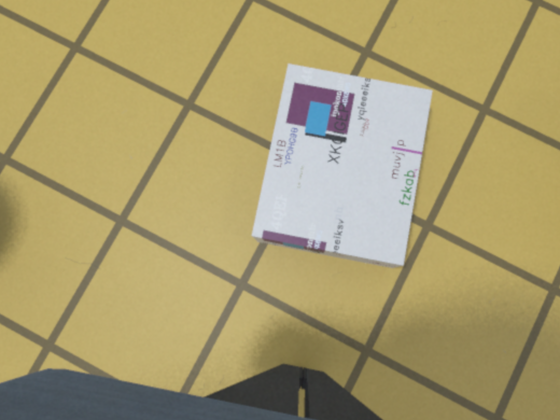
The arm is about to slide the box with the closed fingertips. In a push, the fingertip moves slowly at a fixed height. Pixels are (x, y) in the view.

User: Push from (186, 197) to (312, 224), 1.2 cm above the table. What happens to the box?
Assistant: It slides, and turns counterclockwise by about 30° (seen from above).
